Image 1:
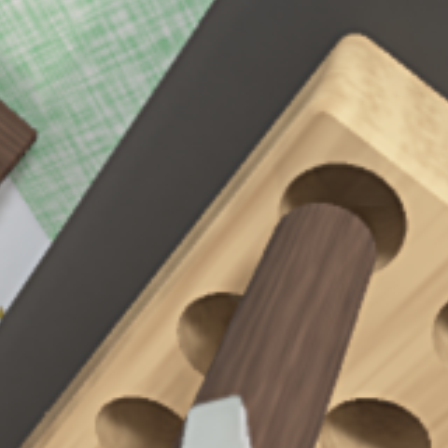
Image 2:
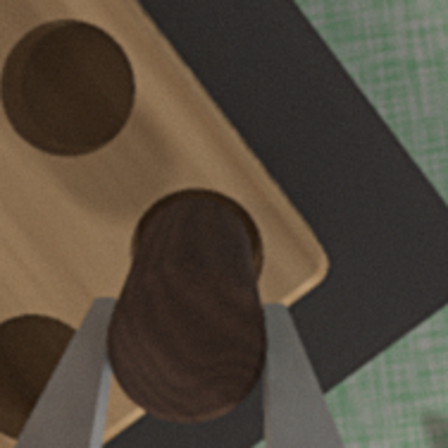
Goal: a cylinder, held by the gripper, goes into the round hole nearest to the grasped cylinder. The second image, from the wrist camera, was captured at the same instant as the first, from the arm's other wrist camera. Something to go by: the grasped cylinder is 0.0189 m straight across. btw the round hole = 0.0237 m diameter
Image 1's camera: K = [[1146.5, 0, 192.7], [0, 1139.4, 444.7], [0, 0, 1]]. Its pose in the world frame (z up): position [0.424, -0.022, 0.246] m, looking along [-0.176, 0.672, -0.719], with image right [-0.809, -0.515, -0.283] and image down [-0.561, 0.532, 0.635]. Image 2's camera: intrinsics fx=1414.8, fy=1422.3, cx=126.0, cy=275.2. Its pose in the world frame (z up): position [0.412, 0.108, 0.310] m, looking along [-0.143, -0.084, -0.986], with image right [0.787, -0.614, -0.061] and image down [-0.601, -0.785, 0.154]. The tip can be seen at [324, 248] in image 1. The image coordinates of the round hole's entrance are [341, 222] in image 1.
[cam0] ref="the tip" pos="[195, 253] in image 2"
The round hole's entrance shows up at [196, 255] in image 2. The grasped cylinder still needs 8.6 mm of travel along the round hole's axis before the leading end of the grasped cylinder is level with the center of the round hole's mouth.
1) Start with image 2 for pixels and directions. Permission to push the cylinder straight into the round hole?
Yes. It's lined up and straight, so push it straight in.
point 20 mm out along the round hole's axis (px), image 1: [319, 280]
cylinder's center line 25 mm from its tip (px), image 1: [292, 326]
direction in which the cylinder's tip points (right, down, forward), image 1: [0.28, -0.63, 0.72]
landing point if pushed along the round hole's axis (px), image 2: [196, 246]
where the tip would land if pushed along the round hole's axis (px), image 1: [333, 224]
